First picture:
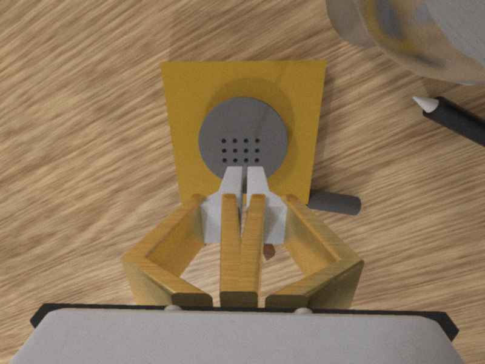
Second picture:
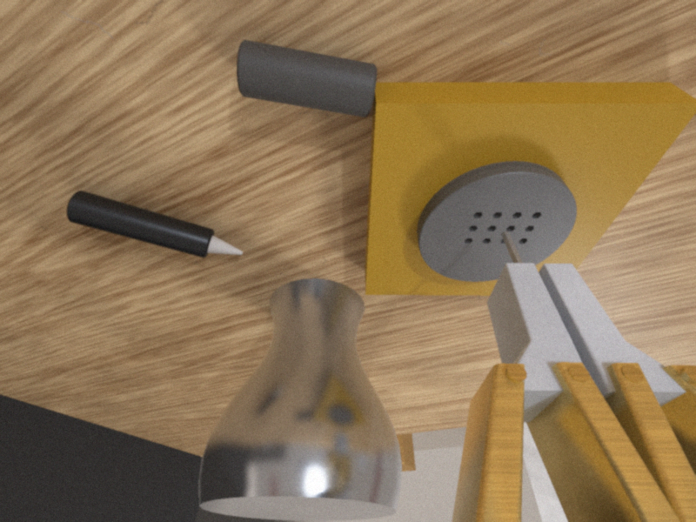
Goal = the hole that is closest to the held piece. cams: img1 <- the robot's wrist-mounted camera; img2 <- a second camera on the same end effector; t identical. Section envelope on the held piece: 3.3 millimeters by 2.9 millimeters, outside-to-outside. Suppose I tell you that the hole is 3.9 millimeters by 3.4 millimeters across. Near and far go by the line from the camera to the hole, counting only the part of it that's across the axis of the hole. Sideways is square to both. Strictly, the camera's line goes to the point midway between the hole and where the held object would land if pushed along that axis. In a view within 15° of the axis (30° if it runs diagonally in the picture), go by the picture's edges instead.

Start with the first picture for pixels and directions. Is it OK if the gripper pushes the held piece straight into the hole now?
Yes. It's lined up and straight, so push it straight in.
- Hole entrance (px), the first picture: [246, 160]
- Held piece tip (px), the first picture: [246, 166]
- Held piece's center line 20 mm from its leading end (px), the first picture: [245, 178]
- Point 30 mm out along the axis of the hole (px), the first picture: [245, 177]
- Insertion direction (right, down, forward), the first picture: [0.03, -0.45, 0.89]
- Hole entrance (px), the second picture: [497, 215]
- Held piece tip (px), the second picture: [504, 233]
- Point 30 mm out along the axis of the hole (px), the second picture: [520, 269]
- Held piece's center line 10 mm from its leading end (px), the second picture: [512, 251]
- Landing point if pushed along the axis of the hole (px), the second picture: [497, 215]
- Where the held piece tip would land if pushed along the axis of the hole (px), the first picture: [246, 160]
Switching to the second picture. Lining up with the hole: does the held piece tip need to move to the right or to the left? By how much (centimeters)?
0.0 cm
